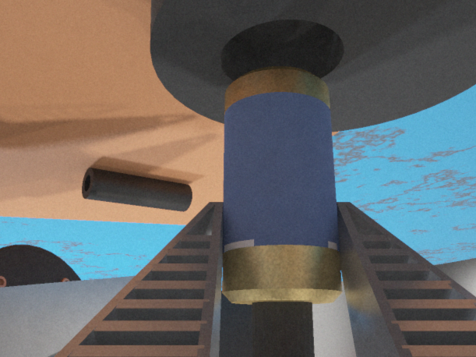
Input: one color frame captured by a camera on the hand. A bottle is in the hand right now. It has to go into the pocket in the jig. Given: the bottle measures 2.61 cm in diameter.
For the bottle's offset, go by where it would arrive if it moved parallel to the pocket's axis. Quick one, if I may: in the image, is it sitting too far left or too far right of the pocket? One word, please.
left
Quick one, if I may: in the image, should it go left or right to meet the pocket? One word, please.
right
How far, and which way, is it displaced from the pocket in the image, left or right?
2 mm left
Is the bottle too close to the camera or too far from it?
Too far
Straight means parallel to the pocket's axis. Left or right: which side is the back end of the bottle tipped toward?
Left
